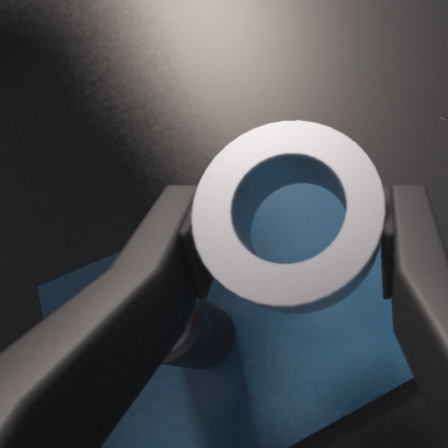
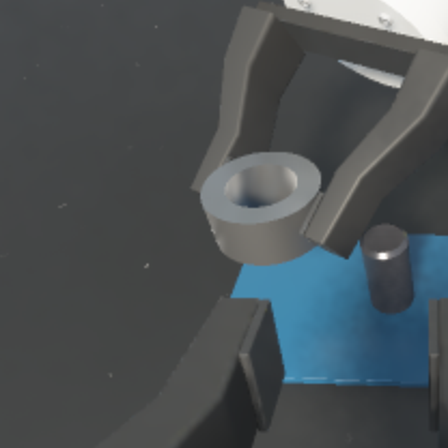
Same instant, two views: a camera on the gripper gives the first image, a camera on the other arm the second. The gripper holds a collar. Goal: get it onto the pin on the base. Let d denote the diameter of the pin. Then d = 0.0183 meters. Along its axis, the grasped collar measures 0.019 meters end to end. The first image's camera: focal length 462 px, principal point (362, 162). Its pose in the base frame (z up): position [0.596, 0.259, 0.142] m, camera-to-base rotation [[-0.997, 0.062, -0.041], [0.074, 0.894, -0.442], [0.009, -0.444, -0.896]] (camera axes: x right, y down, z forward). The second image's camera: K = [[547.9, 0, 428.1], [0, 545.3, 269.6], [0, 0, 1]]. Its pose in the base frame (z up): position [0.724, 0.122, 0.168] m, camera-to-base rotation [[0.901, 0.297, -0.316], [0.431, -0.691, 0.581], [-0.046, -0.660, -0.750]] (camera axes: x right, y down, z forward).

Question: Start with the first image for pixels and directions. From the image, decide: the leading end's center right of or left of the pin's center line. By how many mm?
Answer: right, 32.8 mm
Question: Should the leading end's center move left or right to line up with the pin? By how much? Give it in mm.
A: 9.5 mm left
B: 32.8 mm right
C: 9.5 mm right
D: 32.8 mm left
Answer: D
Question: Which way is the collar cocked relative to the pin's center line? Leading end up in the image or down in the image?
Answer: up
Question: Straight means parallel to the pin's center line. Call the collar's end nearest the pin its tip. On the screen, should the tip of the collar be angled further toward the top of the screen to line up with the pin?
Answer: No
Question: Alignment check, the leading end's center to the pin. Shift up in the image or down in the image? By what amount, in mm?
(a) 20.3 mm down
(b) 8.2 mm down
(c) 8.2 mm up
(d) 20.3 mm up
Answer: a
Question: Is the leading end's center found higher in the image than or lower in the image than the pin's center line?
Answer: higher
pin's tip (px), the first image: (161, 321)
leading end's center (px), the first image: (300, 229)
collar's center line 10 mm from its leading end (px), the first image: (294, 217)
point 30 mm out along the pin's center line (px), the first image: (99, 299)
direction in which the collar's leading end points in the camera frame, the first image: [0.00, 0.39, 0.92]
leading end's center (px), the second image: (273, 227)
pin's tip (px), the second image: (383, 238)
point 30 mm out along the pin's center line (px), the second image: (373, 174)
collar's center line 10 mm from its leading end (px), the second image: (267, 205)
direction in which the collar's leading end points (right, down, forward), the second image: [0.01, 0.69, 0.72]
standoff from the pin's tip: 8.7 mm
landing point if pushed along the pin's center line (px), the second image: (279, 244)
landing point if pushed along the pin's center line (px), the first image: (303, 239)
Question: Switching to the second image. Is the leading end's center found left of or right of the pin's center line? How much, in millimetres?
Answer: left, 37.3 mm
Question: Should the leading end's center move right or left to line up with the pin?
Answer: right
